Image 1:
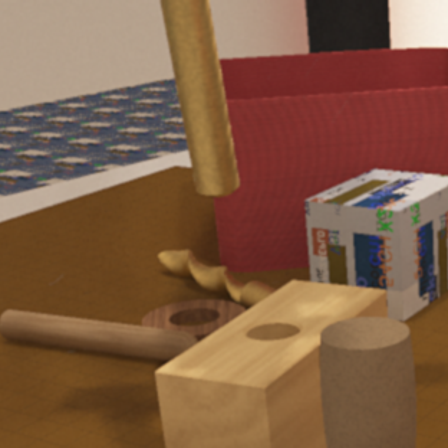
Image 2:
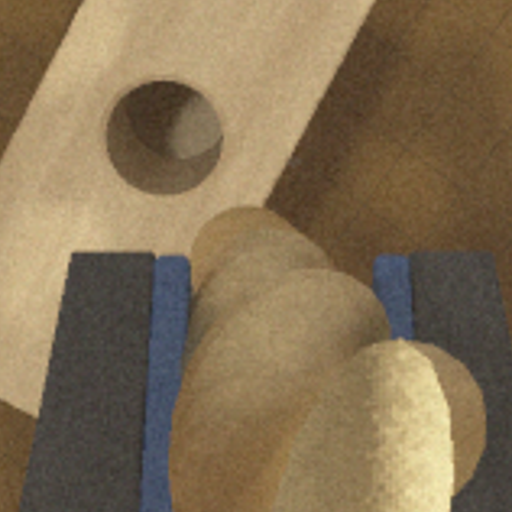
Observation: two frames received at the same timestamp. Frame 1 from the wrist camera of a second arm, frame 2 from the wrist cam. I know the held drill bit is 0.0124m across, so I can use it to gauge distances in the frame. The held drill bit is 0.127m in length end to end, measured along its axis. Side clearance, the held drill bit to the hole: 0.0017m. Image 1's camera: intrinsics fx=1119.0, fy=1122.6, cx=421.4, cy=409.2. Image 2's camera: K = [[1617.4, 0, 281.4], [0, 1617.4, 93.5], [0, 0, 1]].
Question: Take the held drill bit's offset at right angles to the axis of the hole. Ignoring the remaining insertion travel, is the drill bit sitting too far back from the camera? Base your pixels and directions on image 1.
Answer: Yes.

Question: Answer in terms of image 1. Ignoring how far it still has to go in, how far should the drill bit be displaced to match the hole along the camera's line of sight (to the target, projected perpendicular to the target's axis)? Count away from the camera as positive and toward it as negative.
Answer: -8.0 mm

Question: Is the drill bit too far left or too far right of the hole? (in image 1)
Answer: left

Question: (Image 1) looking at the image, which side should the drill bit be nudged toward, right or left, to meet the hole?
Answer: right

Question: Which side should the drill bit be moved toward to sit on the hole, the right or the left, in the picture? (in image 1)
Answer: right

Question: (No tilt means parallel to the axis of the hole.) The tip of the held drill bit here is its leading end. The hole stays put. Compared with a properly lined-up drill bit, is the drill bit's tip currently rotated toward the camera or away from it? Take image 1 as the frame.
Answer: The tip is rotated 9.2° away from the camera.

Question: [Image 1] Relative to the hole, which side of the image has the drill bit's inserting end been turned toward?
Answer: Right
